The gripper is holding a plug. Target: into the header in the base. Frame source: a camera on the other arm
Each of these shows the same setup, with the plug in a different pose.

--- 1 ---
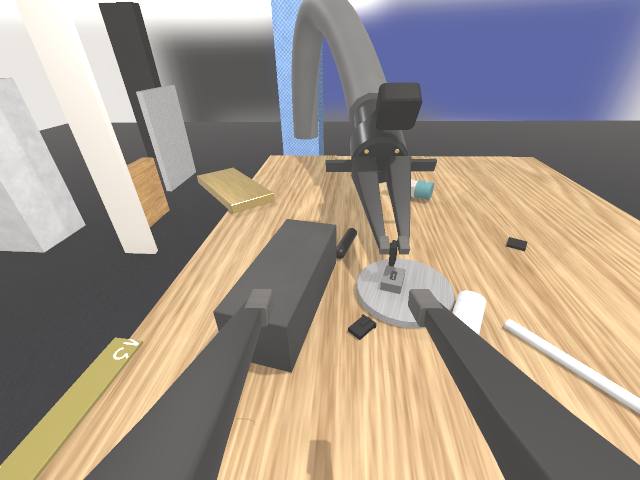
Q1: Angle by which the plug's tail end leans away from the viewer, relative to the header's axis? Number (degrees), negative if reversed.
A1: +2

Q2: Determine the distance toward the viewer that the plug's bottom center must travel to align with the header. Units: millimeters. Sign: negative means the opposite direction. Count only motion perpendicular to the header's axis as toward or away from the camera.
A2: +5

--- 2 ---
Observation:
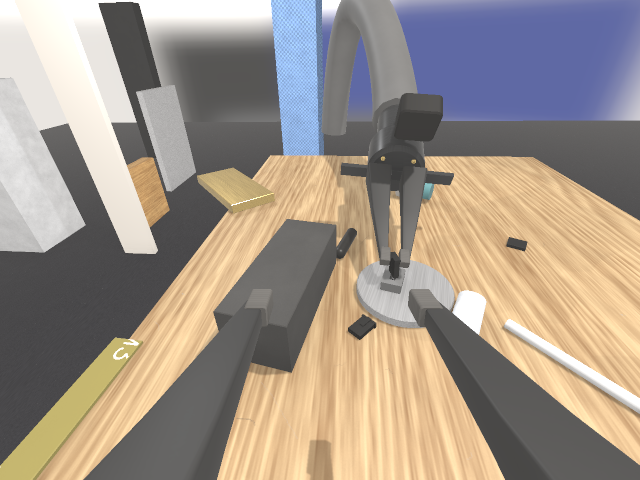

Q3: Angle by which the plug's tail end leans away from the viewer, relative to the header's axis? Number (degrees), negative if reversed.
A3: +1

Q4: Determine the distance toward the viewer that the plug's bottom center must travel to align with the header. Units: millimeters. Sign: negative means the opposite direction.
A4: 0

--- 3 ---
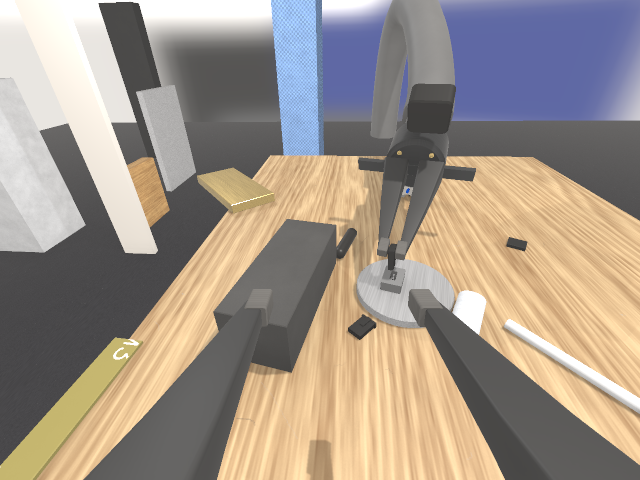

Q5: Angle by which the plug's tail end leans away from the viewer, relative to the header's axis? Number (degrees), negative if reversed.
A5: +3

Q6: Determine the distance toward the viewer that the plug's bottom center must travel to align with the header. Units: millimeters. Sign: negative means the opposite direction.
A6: -1
